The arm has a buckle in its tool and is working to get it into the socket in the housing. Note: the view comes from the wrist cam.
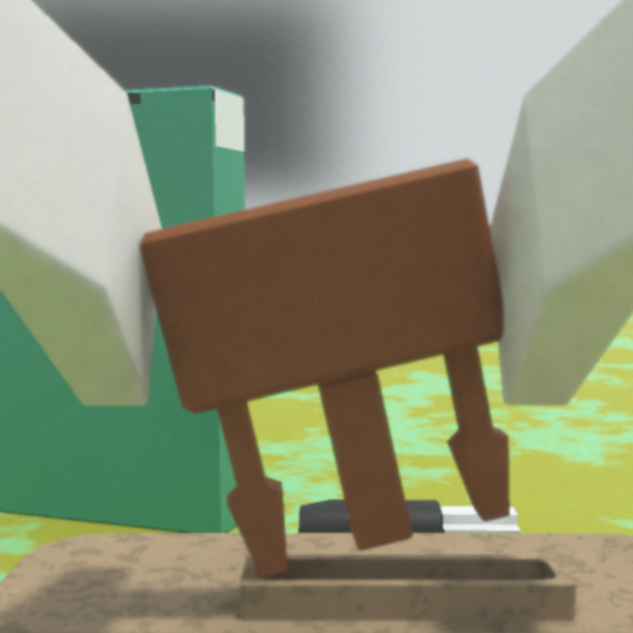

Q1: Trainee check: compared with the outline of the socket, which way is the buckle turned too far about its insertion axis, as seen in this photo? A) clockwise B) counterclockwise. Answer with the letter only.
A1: B

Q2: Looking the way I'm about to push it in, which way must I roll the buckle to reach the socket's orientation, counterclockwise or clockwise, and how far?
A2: Clockwise, 5°.

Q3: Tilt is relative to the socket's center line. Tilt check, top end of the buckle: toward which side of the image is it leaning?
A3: Left

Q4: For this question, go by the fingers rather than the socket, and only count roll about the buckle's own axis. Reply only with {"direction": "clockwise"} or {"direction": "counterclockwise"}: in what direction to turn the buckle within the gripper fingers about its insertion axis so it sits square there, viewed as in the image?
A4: {"direction": "clockwise"}

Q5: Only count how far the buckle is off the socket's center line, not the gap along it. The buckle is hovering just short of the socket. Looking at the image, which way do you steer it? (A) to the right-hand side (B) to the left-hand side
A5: A

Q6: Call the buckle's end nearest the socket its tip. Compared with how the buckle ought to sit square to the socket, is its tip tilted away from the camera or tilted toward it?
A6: Away from the camera

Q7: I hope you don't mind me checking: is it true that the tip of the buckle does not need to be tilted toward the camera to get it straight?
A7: No

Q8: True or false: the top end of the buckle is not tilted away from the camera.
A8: True
